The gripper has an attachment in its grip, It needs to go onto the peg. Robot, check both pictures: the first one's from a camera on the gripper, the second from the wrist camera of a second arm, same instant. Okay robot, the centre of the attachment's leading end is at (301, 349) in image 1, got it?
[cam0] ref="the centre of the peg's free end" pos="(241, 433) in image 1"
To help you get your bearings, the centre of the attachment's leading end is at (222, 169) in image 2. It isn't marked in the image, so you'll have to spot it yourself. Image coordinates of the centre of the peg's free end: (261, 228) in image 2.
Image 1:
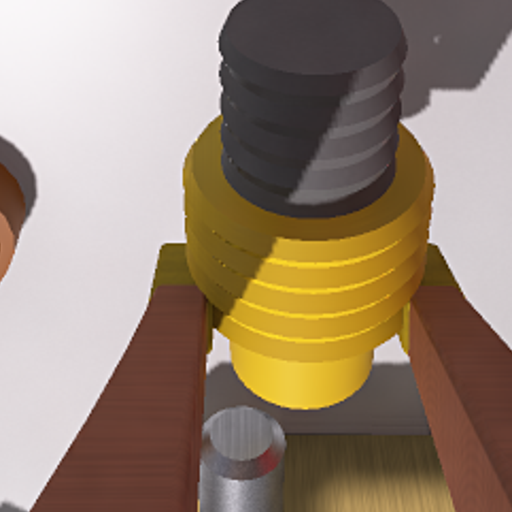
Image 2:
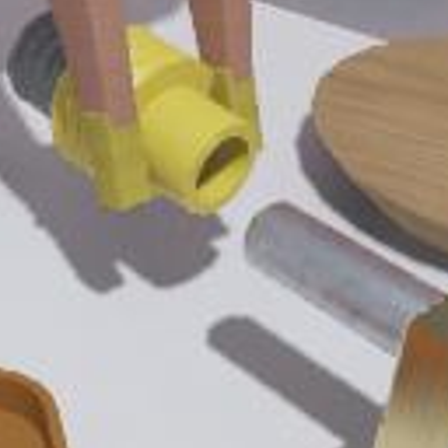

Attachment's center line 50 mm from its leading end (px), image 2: (60, 64)
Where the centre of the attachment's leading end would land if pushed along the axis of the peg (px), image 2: (293, 211)

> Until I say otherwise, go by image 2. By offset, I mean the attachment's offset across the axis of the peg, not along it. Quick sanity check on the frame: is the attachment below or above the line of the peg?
Above

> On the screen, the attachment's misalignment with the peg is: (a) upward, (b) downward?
(a) upward

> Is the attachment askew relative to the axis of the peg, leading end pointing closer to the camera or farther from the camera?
Farther
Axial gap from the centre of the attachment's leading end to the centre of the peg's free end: 19 mm
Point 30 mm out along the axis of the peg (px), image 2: (151, 161)
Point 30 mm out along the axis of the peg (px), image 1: (241, 288)
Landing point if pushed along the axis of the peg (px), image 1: (297, 436)

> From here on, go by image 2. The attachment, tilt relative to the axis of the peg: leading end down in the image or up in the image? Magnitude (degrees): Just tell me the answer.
Down, 2 degrees

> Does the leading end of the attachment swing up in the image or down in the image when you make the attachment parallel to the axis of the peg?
Up

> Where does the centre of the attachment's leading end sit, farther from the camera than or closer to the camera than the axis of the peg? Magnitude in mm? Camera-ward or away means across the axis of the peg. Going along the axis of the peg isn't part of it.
Farther, 7 mm

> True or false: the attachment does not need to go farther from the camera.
True
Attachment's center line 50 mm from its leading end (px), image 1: (311, 66)

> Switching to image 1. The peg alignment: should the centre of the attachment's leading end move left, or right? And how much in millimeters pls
Left, 9 mm

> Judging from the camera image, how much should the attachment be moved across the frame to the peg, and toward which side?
9 mm toward the left
